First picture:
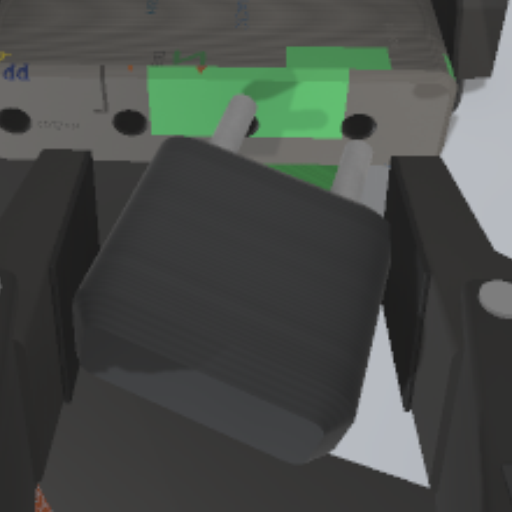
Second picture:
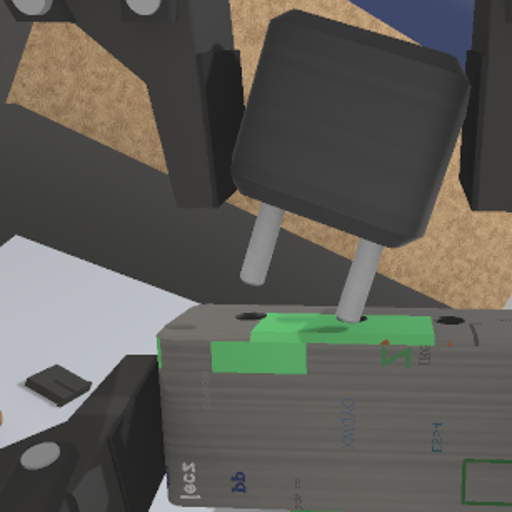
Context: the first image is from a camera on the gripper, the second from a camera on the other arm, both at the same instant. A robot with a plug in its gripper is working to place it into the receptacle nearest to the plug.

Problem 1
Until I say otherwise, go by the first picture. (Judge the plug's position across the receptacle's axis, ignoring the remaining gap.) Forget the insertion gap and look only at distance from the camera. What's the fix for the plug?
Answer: Move it away from the camera.
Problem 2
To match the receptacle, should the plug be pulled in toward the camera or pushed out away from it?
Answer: Pushed out
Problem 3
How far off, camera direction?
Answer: 4.1 mm too close to the camera.
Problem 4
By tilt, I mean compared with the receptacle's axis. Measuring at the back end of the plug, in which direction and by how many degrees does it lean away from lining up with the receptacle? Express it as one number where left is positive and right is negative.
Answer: +18°
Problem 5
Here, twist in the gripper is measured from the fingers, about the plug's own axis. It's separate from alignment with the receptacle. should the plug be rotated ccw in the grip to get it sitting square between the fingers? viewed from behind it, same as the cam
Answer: yes
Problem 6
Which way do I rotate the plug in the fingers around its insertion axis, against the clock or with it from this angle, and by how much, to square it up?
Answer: Against the clock, 11°
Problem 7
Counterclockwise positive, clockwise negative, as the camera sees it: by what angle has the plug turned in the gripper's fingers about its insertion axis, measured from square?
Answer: -11°
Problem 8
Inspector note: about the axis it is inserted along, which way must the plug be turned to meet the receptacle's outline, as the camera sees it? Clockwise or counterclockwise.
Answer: counterclockwise
